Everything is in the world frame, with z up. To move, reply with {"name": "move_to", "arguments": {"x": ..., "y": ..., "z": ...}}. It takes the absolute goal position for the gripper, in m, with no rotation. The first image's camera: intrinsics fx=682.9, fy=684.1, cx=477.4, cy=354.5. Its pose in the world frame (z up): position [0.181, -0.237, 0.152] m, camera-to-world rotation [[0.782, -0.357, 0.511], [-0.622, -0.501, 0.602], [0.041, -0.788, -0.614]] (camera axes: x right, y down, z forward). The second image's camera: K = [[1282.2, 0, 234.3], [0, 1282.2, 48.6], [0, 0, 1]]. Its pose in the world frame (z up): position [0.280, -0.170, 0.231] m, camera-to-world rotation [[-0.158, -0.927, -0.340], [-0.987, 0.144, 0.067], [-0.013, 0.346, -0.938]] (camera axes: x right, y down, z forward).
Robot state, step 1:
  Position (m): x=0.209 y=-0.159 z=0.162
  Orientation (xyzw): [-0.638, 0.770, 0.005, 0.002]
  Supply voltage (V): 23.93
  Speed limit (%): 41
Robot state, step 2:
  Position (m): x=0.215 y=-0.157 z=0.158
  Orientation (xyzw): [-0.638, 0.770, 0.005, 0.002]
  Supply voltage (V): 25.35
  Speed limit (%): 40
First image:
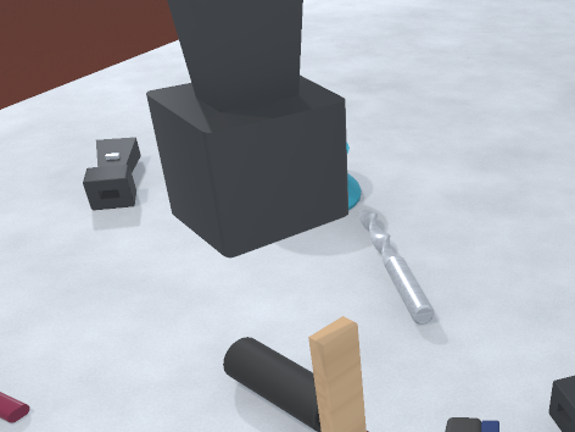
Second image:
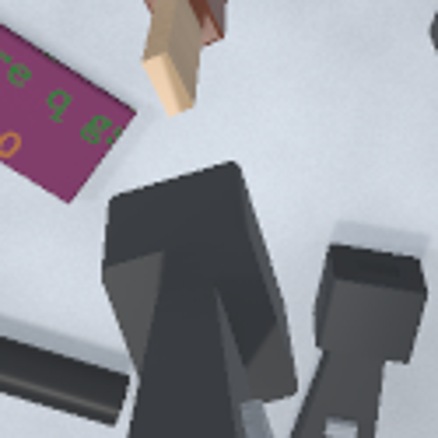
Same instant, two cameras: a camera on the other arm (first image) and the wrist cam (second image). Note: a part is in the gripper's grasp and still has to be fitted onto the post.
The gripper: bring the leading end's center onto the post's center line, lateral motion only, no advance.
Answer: {"name": "move_to", "arguments": {"x": 0.225, "y": -0.154, "z": 0.158}}
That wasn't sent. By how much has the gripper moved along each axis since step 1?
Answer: x=0.006 y=0.002 z=-0.004
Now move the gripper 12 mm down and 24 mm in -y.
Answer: {"name": "move_to", "arguments": {"x": 0.215, "y": -0.181, "z": 0.146}}
